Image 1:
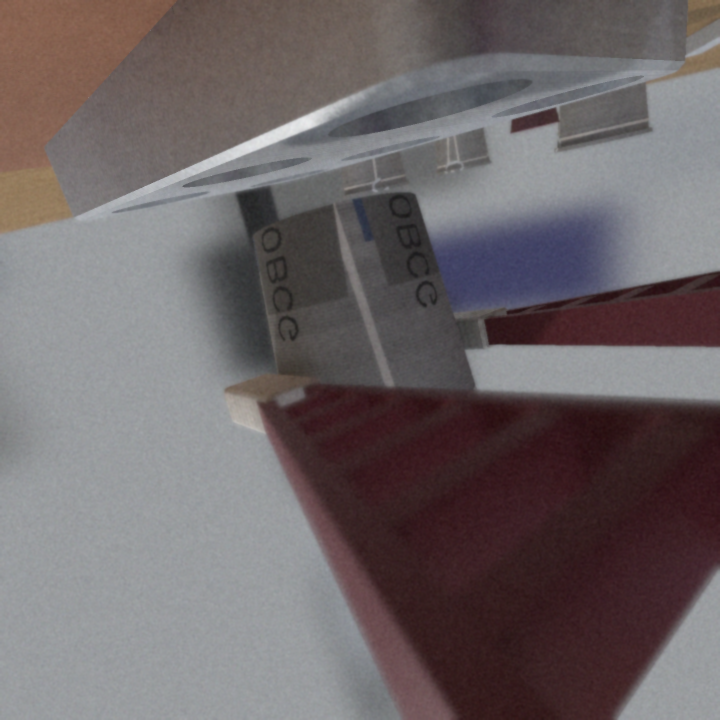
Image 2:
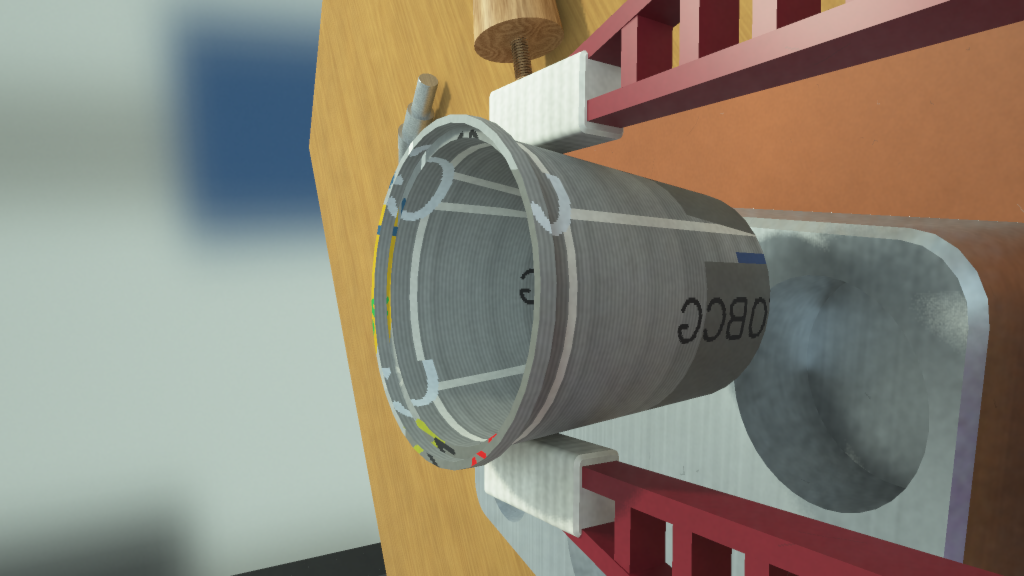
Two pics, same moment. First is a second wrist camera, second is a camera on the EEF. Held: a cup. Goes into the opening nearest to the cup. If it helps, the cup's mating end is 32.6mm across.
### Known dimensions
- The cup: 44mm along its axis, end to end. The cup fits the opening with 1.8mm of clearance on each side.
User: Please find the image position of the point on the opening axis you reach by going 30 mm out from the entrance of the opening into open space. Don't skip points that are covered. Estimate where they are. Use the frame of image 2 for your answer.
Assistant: (654, 421)
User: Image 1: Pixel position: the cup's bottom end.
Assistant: (334, 218)
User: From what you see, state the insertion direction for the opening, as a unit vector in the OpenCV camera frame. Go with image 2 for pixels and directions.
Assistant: [0.91, -0.07, 0.40]
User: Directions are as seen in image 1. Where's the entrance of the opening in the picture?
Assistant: (425, 111)
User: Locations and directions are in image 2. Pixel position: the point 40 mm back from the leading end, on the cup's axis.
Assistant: (466, 292)
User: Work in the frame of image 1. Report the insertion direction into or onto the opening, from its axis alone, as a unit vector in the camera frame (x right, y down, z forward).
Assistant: [-0.21, -0.91, -0.36]
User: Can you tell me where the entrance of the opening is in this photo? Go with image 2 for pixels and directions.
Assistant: (816, 392)
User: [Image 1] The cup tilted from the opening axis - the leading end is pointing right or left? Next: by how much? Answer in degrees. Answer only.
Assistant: left, 3°
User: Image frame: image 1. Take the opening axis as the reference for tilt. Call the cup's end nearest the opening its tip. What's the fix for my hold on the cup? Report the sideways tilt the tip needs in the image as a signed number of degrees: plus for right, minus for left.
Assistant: 3°
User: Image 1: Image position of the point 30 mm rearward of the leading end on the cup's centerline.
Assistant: (370, 364)
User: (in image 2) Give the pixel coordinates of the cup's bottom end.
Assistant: (682, 295)
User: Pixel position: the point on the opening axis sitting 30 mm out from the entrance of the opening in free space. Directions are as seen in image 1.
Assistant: (448, 274)
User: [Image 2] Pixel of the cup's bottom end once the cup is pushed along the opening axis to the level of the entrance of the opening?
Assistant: (751, 288)
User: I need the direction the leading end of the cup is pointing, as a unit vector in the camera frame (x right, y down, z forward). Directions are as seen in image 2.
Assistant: [0.83, 0.01, 0.56]
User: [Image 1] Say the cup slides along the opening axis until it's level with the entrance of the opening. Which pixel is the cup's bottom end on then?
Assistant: (316, 138)
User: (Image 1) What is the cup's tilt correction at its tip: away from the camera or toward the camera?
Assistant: The tip needs 11° toward the camera.
